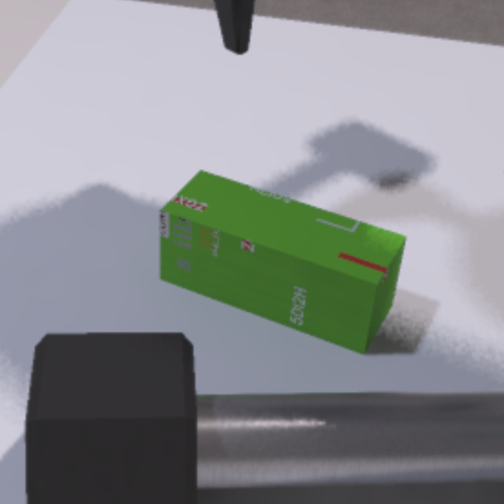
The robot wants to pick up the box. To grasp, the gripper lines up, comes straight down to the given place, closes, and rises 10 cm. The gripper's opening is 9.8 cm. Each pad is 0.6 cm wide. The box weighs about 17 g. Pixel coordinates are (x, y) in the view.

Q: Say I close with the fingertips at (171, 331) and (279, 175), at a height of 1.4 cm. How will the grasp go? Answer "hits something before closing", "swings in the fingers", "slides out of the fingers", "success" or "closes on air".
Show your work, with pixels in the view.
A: Way in: clear.
The fingers overlap it by 1.6 cm from their tips.
Width at the pads: 2.8 cm
Once gripped, the pads press on it head-on.
Weight: about 17 g
Center of mass: (278, 258), 1.8 cm horizontally from the middle of where it's gripped
The pads can hold that.
Answer: success
